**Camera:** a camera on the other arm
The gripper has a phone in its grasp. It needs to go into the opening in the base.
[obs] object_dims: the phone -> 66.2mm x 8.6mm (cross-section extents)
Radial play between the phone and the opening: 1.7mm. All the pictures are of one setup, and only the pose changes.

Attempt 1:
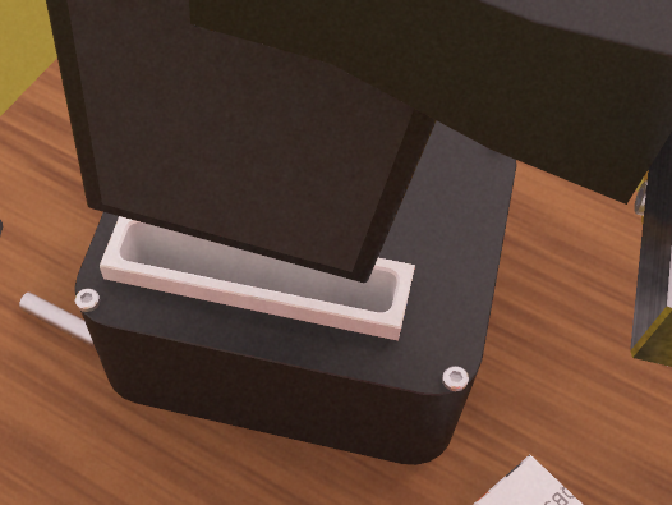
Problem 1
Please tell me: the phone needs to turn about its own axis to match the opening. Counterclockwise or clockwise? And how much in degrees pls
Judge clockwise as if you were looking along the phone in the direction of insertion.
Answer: 0 deg
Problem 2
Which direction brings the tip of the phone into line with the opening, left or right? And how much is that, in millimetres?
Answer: 5.3 mm right
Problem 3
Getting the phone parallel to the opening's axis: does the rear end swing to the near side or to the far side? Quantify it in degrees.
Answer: 8 deg to the far side
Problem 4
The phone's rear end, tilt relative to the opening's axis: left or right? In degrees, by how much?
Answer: 5 deg right

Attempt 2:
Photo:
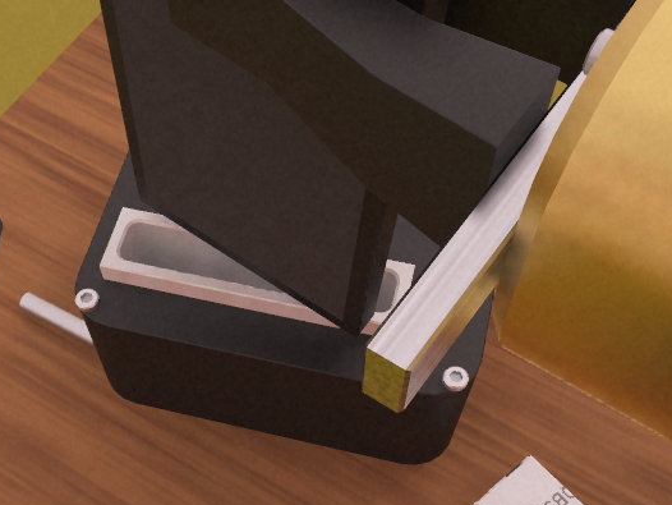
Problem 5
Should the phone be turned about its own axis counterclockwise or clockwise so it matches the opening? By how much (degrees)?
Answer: 22 deg counterclockwise
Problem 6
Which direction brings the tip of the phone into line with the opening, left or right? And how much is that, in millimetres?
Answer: 0.6 mm right
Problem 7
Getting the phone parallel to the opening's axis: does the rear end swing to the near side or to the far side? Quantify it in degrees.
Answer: 2 deg to the far side
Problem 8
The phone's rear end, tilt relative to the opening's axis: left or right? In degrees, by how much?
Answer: 2 deg right

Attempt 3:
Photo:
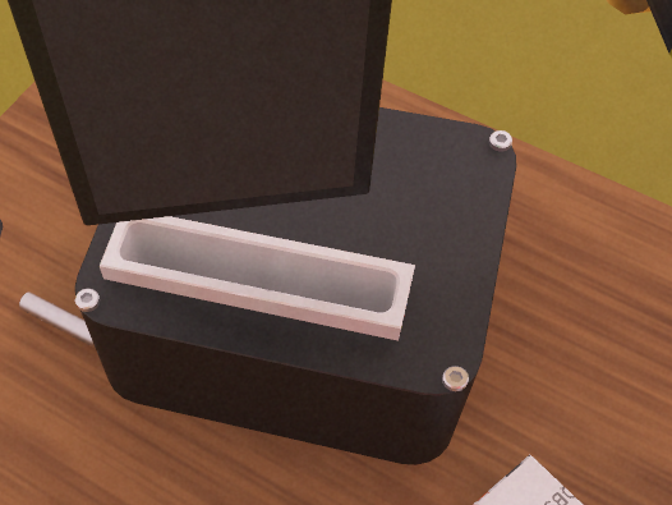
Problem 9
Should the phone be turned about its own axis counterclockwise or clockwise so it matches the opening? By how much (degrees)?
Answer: 21 deg clockwise
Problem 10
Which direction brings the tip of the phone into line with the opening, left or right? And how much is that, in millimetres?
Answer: 5.9 mm right
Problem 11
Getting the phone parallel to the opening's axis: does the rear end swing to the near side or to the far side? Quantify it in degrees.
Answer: 0 deg
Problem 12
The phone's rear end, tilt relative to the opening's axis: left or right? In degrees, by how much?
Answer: 0 deg

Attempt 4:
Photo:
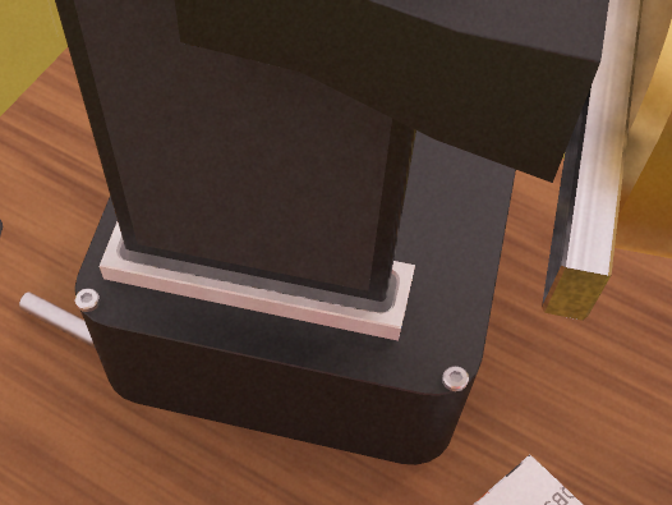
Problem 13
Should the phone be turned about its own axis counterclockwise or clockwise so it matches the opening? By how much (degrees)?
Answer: 0 deg
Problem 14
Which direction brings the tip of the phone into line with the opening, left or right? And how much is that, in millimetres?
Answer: 0.0 mm
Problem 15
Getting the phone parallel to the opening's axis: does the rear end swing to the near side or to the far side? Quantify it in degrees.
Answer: 0 deg
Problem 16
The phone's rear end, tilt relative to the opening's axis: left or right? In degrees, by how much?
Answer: 0 deg

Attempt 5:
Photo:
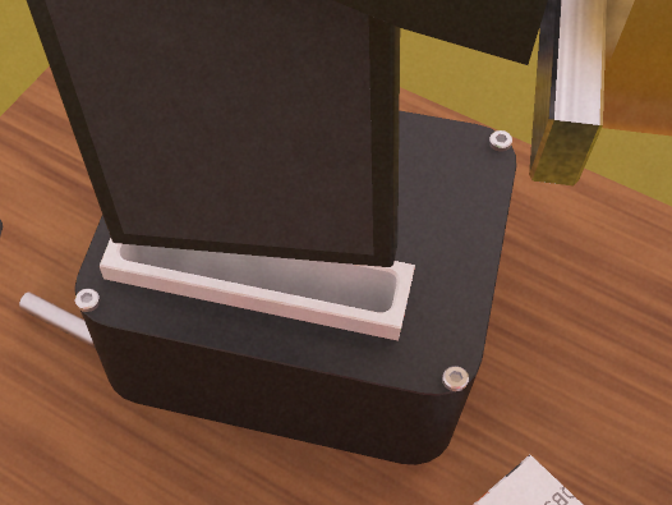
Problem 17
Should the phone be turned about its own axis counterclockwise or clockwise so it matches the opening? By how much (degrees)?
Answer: 3 deg clockwise
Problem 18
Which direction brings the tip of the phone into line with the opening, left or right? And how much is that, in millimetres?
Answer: 0.7 mm right
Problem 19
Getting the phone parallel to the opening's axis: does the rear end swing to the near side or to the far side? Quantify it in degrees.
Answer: 9 deg to the near side
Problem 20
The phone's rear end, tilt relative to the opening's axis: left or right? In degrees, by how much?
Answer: 4 deg left

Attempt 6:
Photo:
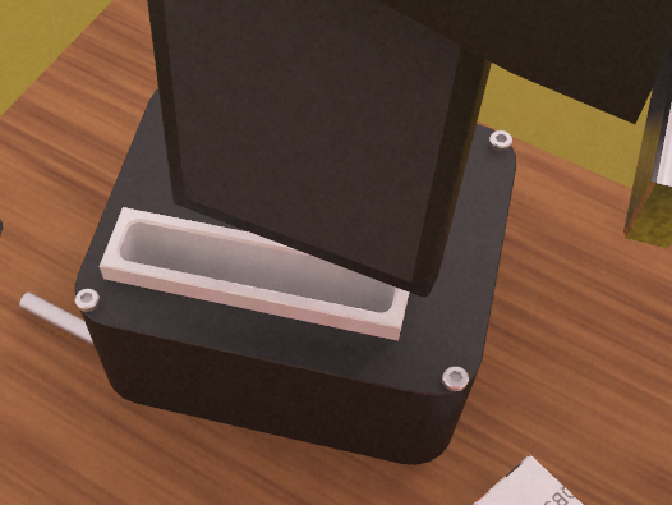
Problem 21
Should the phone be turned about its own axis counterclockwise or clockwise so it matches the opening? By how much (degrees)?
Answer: 12 deg counterclockwise
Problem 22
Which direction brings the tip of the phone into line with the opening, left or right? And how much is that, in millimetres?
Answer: 11.2 mm left
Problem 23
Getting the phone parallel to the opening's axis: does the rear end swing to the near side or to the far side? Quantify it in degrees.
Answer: 6 deg to the near side
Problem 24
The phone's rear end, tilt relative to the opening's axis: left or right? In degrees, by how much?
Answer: 1 deg right

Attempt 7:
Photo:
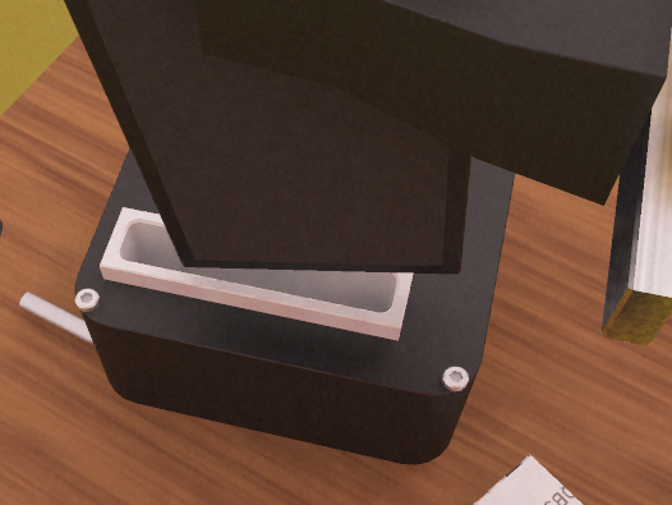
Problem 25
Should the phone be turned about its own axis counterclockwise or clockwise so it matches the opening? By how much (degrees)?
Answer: 8 deg clockwise
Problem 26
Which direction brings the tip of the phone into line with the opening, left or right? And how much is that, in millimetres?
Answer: 15.3 mm left
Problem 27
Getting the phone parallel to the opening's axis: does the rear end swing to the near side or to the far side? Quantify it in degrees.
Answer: 3 deg to the far side
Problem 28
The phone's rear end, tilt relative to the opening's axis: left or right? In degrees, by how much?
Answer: 7 deg left
